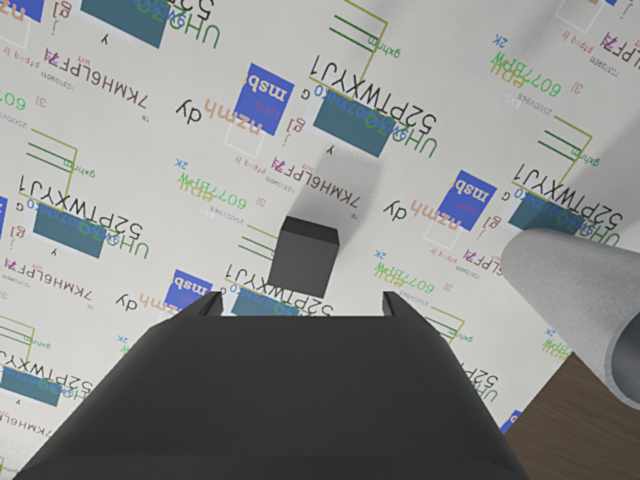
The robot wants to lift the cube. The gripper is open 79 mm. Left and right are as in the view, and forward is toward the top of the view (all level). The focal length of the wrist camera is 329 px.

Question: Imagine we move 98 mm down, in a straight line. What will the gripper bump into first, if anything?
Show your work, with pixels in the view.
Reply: Path of the gripper's tip: [302, 299] to [309, 240]
Height above the table: 93 mm to -5 mm
After 94 mm, a finger hits the table at [361, 236].
Answer: The table
